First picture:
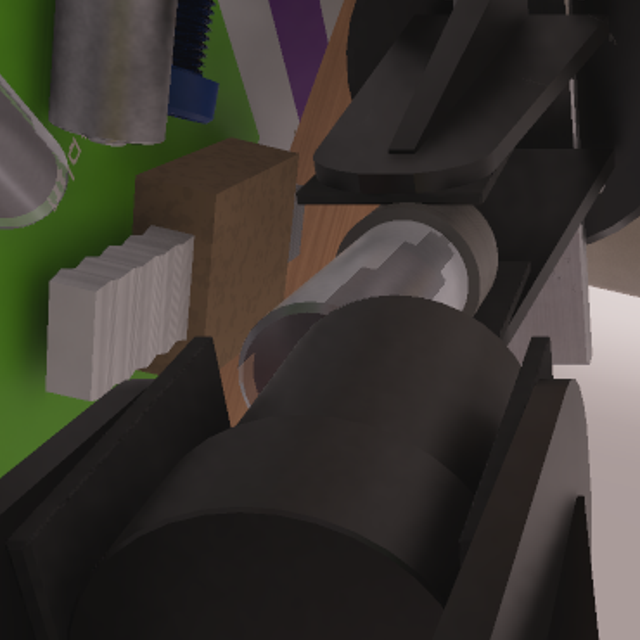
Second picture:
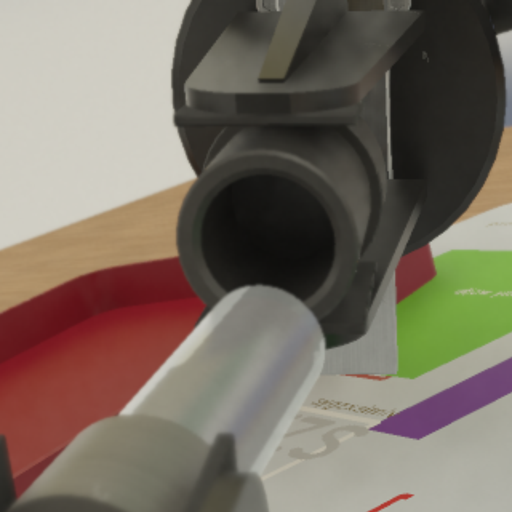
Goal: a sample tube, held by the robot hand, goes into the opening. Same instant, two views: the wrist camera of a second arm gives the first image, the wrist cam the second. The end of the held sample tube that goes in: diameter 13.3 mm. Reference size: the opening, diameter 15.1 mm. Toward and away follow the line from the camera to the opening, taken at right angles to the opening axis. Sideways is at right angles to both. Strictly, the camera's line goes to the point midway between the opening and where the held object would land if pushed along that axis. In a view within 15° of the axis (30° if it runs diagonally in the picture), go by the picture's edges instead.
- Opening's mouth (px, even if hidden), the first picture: (411, 414)
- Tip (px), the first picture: (315, 383)
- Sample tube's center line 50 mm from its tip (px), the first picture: (425, 261)
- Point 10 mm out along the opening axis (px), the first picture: (435, 364)
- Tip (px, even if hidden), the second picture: (267, 342)
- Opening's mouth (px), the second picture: (267, 245)
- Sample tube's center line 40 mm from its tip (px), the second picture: (147, 506)
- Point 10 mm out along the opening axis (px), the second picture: (254, 269)
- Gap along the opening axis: 5.8 mm
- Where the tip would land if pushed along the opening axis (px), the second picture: (274, 326)
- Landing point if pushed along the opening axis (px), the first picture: (296, 412)

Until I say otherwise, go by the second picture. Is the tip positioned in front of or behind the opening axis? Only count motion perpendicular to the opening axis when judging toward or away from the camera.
Behind

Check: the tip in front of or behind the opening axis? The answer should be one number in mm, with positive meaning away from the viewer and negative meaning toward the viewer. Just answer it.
8.1

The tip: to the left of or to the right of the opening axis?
Right

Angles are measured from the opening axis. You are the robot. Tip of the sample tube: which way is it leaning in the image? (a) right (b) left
a

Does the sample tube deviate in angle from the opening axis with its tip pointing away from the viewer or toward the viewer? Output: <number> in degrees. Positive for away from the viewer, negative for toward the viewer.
-5

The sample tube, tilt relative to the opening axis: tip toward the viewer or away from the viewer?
Toward
